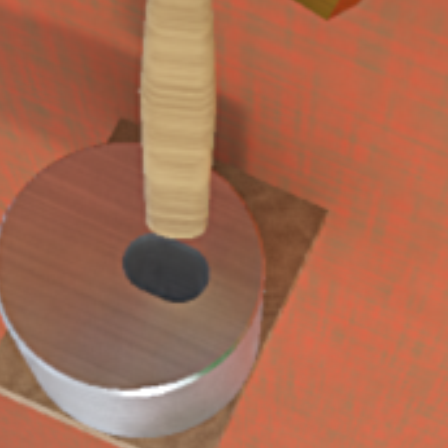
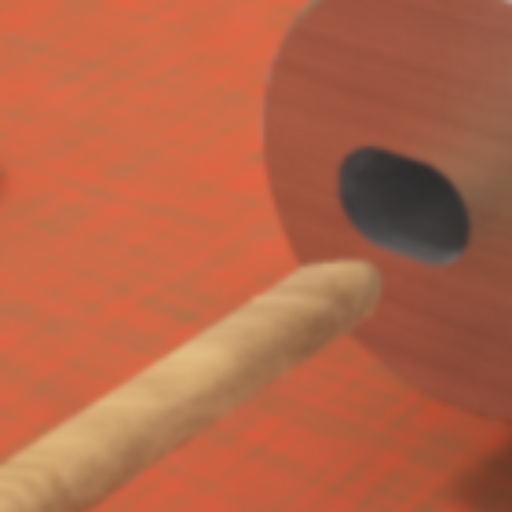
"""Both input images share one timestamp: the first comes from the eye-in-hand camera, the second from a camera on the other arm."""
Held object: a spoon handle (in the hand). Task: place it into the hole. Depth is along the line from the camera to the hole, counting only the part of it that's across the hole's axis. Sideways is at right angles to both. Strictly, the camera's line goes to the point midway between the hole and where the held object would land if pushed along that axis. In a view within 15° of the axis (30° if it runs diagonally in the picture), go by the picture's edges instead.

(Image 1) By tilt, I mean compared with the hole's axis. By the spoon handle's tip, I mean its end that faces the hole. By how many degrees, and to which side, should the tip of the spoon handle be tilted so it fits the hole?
3° to the right
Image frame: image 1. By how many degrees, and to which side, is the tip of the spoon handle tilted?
3° to the left
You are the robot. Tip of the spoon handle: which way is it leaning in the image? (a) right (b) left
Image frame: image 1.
b
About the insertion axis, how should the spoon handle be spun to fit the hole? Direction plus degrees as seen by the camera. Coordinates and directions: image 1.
CW 22°
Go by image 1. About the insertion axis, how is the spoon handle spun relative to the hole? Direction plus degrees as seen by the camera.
CCW 22°
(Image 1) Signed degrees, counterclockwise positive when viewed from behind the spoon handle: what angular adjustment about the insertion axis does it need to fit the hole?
-22
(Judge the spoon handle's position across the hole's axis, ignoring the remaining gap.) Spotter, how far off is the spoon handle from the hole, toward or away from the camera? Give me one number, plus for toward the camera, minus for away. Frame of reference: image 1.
-4.6 mm
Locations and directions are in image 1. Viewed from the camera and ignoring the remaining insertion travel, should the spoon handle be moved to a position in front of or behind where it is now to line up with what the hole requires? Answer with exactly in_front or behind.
in_front
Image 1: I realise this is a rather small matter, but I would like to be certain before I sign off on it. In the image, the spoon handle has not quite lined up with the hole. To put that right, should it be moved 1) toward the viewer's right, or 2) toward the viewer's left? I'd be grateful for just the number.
2
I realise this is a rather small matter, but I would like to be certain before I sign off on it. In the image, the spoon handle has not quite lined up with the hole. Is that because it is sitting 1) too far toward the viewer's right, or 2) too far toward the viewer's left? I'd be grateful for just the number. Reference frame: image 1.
1
